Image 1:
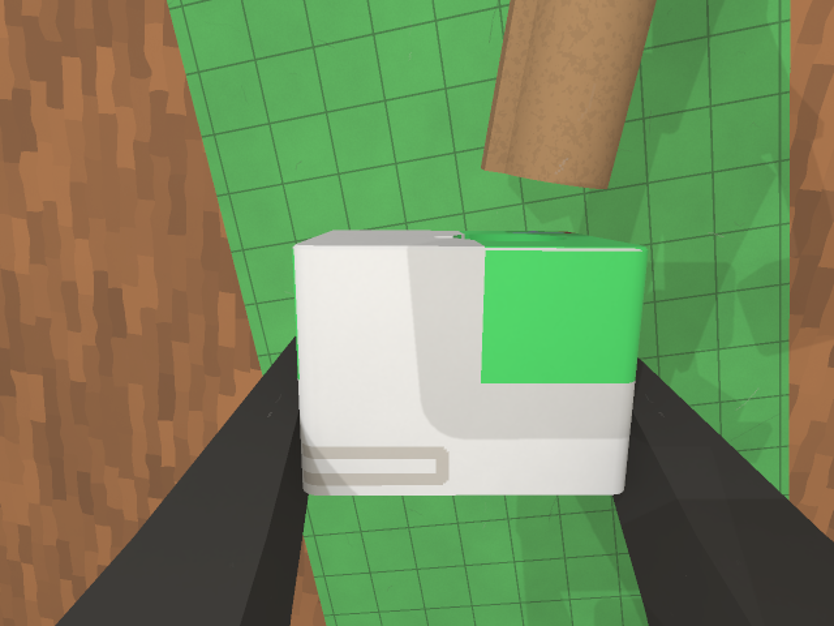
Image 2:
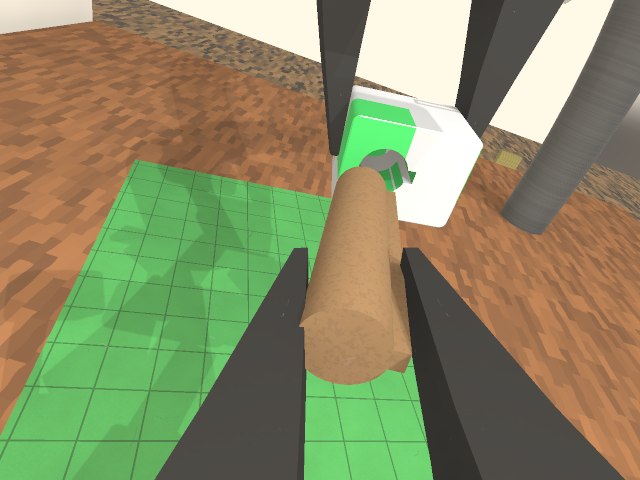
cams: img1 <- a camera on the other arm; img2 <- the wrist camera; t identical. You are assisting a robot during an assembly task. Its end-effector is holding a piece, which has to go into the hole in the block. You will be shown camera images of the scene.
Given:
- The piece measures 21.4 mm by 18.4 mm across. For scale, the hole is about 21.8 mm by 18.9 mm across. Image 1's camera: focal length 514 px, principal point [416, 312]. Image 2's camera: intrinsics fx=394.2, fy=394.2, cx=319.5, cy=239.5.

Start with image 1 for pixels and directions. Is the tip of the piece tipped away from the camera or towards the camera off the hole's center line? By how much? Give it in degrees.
away, 5.8 deg
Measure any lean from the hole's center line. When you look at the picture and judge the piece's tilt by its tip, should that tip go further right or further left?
The tip should go further right.
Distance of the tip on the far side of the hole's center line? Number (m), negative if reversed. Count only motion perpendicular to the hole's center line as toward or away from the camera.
+0.006
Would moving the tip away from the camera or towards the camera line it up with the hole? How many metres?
towards, 0.006 m
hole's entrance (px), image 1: [508, 237]
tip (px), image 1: [552, 179]
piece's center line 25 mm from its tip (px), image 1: [588, 15]
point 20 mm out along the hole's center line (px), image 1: [513, 110]
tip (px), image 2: [360, 190]
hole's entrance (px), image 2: [382, 172]
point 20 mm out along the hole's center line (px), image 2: [388, 200]
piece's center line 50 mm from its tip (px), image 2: [352, 262]
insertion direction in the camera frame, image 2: [0.03, -0.60, 0.80]
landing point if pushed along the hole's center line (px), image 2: [359, 178]
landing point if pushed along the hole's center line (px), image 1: [548, 235]
